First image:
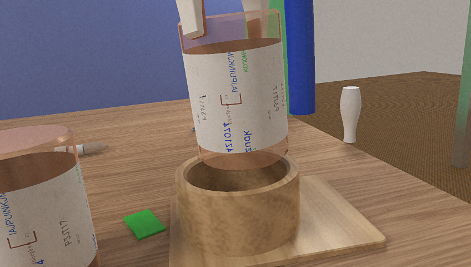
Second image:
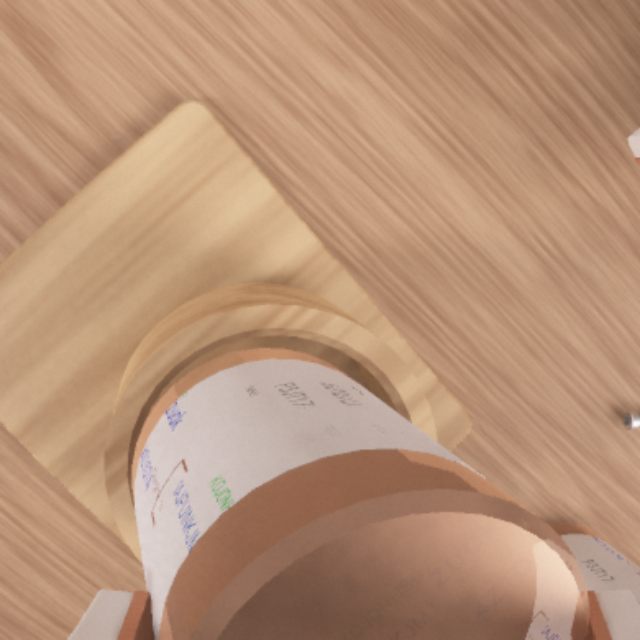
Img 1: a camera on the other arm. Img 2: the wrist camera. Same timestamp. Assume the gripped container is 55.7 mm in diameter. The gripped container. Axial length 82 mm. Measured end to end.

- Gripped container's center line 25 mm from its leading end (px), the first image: [239, 114]
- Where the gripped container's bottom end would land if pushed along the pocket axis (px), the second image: [257, 457]
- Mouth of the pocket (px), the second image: [275, 472]
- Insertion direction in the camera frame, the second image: [-0.24, -0.08, 0.97]
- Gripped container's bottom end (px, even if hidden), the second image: [261, 472]
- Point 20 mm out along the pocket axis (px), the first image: [234, 137]

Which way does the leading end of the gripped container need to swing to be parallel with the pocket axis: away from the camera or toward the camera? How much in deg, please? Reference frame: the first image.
4.5° toward

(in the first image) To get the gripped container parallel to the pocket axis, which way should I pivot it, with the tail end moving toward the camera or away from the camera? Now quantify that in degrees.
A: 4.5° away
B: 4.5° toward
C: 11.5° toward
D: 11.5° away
A
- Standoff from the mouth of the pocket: 9.6 mm

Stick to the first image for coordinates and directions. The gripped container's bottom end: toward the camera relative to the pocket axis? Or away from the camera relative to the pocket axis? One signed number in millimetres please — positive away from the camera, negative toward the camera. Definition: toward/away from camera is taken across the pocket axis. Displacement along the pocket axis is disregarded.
1.5

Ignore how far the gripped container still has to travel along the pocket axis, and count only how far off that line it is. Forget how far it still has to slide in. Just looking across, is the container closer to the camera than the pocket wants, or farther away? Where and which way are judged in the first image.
farther away
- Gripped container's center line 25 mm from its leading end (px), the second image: [290, 519]
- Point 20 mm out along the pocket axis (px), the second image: [288, 507]
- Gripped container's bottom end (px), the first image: [244, 151]
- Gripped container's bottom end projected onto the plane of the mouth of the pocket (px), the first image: [245, 166]

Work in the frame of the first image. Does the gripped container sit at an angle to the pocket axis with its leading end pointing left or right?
Right

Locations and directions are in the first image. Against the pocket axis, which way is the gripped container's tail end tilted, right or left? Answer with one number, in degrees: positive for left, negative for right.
2.8
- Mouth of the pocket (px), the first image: [236, 167]
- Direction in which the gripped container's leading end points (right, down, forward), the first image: [0.12, 0.93, 0.36]
